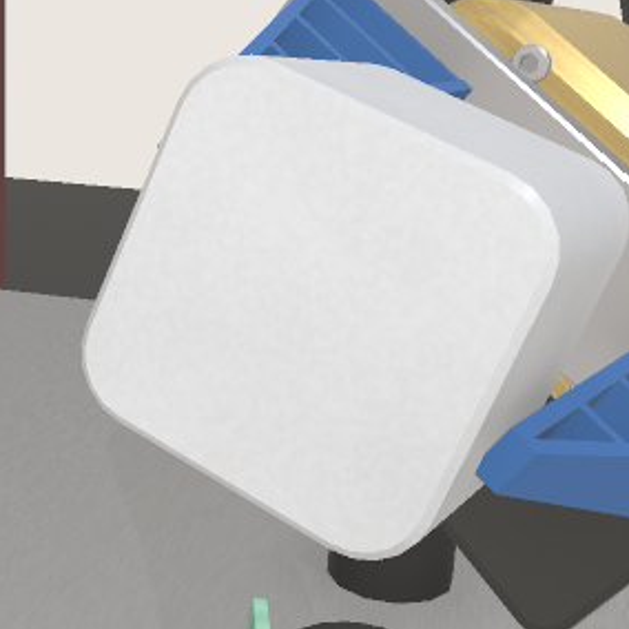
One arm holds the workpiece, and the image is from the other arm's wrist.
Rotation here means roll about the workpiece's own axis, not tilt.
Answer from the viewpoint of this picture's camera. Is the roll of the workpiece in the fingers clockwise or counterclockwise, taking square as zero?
Counterclockwise
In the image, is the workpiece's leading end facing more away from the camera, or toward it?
Toward
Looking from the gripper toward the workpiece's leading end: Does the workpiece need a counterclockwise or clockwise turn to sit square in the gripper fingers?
Counterclockwise
